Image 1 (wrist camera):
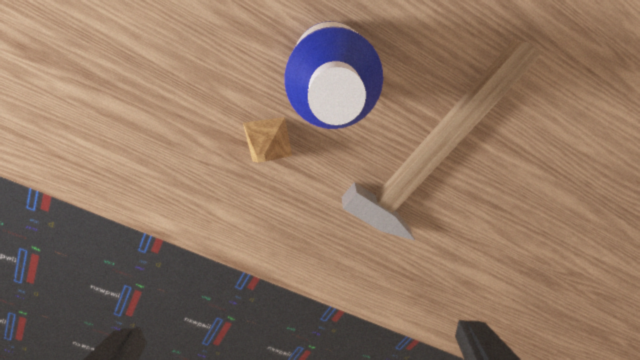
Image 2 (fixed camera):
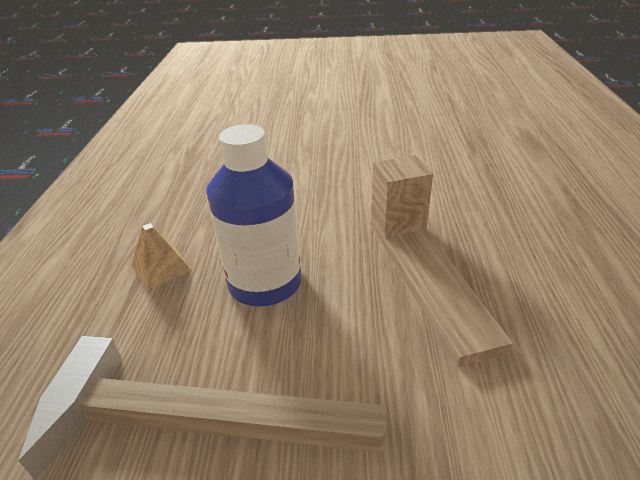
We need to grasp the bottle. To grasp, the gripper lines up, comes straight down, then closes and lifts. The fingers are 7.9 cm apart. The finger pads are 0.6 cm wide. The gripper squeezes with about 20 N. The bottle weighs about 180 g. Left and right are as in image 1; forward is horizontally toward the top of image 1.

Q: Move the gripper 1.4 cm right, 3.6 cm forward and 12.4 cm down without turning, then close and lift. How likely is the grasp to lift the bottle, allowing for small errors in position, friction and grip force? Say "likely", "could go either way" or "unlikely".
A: likely
